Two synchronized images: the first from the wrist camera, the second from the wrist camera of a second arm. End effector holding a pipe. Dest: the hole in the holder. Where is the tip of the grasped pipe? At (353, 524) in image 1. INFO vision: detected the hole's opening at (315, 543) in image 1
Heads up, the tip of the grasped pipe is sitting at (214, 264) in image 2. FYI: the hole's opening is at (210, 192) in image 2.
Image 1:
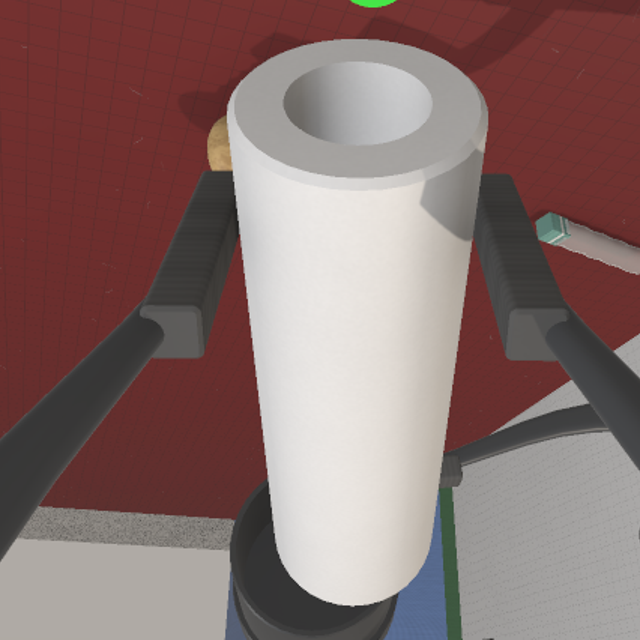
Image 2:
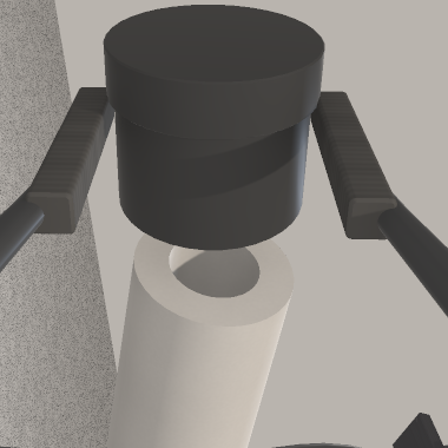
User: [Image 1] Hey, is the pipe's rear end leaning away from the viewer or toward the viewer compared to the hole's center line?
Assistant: Away

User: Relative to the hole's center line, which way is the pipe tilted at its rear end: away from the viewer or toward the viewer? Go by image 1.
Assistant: Away

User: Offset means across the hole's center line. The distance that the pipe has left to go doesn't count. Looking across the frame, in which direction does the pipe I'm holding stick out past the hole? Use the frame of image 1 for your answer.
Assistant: To the right.

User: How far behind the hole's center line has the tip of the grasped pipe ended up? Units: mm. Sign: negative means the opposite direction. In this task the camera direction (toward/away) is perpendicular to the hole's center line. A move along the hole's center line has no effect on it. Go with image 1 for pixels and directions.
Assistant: -0.2

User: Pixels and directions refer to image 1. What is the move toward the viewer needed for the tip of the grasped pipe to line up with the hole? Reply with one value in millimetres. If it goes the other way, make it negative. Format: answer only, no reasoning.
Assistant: -0.2

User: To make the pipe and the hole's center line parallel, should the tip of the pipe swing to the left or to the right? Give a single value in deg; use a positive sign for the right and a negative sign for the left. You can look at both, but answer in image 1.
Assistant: -1
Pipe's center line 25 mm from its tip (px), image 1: (354, 465)
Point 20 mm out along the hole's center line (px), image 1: (314, 512)
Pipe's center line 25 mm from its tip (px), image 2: (197, 345)
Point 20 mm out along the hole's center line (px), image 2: (209, 262)
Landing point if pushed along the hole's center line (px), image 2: (215, 216)
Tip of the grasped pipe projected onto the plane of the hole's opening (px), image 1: (352, 544)
